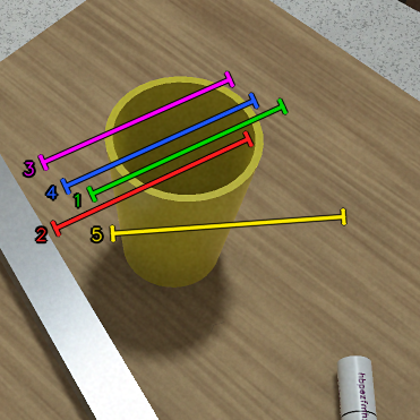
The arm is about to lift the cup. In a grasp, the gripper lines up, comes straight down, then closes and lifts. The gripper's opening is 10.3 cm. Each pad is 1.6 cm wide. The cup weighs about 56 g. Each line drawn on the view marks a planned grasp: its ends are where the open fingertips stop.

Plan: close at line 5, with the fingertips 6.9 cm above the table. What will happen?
It slips out as the fingers close.
